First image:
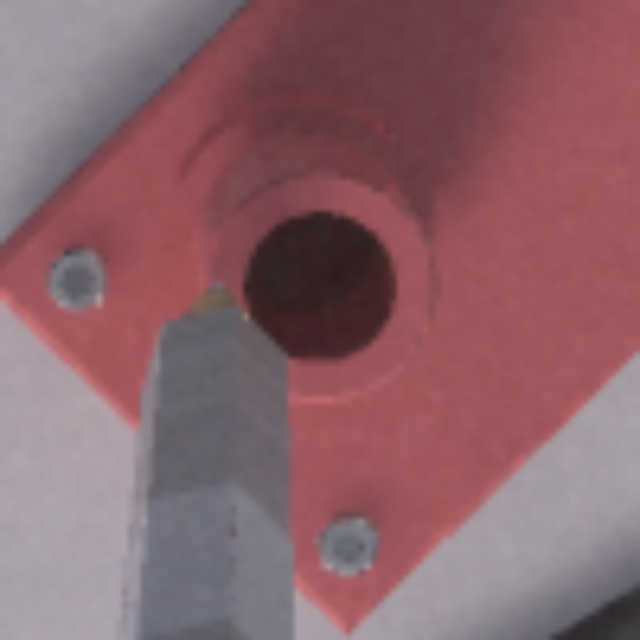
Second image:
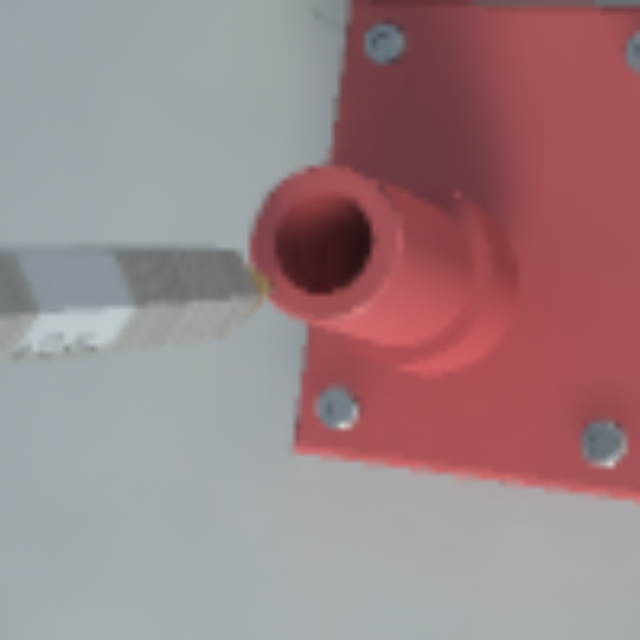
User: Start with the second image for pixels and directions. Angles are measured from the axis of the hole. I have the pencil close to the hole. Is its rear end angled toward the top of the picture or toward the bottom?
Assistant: Bottom
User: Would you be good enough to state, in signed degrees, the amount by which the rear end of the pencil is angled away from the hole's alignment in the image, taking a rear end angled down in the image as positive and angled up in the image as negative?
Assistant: +6°
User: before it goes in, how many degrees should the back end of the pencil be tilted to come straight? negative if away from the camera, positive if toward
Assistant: -7°
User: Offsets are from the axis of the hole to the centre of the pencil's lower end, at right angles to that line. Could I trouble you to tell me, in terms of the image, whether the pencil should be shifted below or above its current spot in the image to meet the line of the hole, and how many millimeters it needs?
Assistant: Above, 5.9 mm
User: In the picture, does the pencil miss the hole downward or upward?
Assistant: It misses downward in the picture.
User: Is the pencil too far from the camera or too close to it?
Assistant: Too far from the camera, by 3.5 mm.
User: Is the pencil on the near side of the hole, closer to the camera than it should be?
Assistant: No
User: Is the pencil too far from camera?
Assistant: Yes
